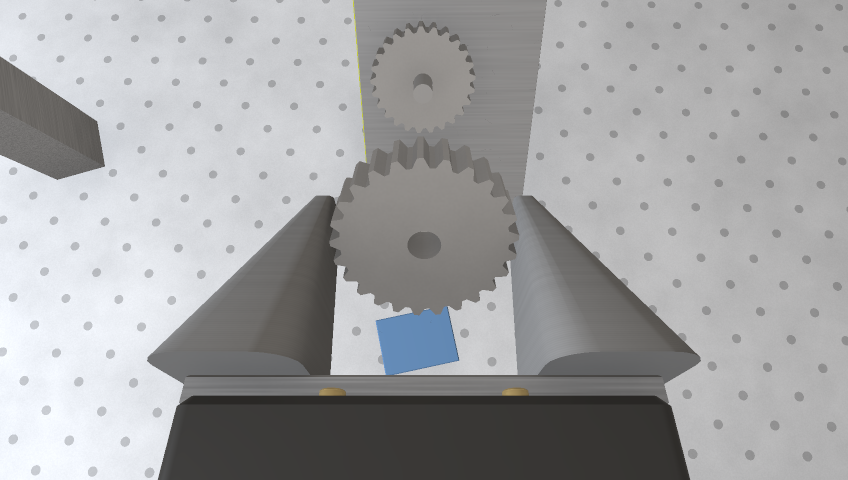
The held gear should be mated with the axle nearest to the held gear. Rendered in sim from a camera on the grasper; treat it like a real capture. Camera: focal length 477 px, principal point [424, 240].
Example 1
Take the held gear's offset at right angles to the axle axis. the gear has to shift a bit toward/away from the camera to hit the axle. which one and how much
toward, 6.1 mm
